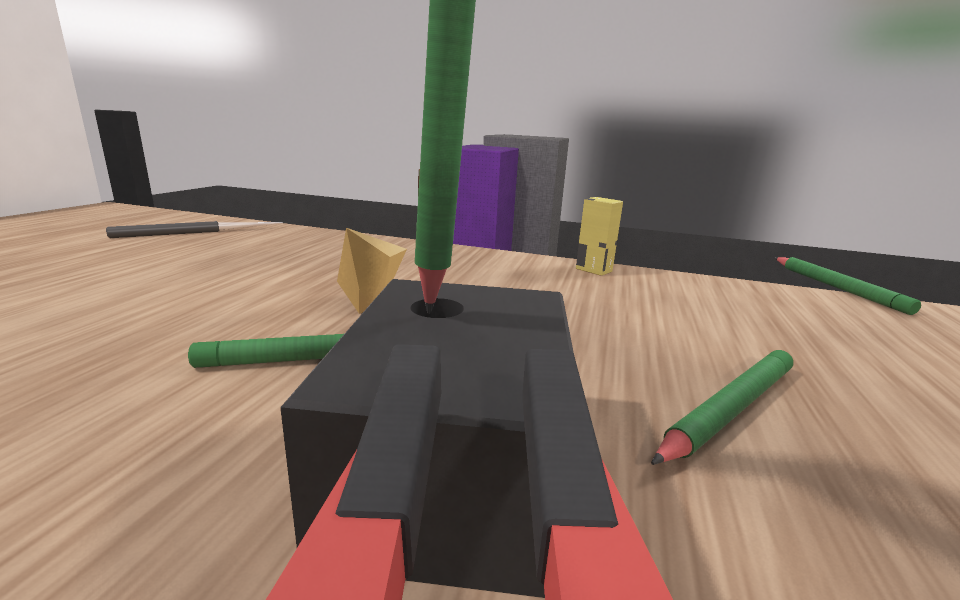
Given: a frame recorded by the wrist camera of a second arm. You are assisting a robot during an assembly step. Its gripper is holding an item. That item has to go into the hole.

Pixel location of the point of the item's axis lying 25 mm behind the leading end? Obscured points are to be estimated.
(434, 236)
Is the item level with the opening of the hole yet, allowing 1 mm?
Yes
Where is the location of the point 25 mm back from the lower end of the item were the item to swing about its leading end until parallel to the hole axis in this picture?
(429, 233)
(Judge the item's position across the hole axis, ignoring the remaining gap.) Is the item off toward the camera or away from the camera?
toward the camera
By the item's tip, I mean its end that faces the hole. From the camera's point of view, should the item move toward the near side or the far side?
Toward the far side.
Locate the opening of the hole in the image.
(437, 307)
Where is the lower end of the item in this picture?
(428, 313)
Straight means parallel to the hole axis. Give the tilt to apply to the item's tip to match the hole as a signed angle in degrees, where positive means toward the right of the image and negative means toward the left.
+3°
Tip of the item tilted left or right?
Left
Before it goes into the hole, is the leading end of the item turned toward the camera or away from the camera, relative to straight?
away
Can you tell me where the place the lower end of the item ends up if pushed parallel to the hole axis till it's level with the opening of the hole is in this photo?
(428, 313)
